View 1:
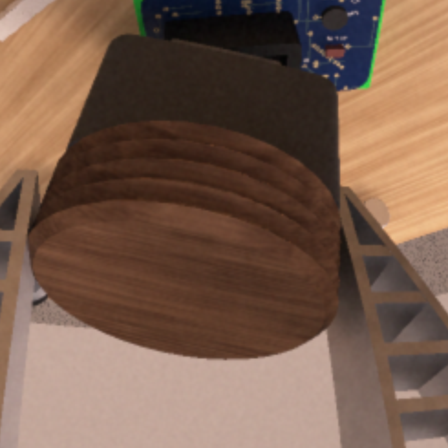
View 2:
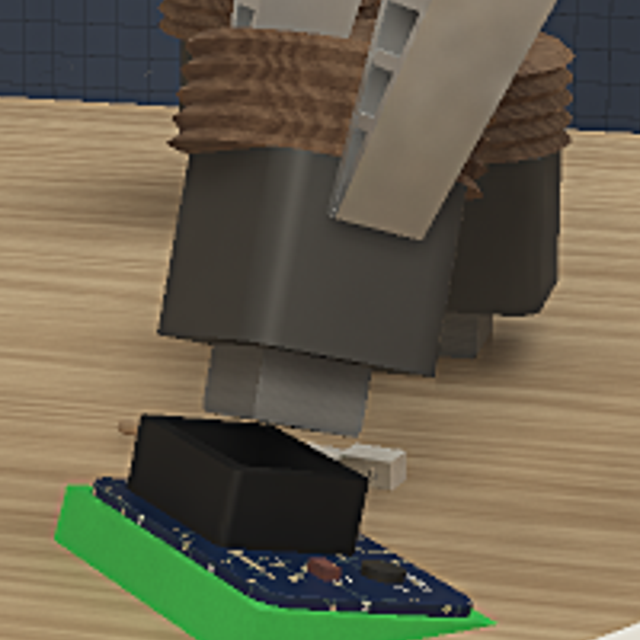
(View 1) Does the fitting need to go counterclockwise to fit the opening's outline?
Yes
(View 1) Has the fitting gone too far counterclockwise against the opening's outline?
No
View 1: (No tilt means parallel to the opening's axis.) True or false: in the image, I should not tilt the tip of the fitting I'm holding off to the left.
False
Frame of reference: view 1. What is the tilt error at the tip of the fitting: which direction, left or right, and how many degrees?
Right, 11°
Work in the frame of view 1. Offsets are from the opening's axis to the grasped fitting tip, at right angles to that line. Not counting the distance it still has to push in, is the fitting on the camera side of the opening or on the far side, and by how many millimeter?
On the camera side, 6.6 mm.
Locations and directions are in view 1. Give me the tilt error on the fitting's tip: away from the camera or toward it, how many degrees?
Away from the camera, 6°
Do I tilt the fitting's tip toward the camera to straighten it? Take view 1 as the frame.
Yes.
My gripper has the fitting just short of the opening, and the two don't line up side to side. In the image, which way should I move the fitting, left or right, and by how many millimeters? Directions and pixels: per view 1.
Right, 3.5 mm
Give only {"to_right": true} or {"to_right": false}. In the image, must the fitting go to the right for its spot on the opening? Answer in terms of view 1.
{"to_right": true}
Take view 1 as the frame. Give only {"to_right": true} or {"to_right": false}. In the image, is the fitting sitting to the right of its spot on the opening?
{"to_right": false}
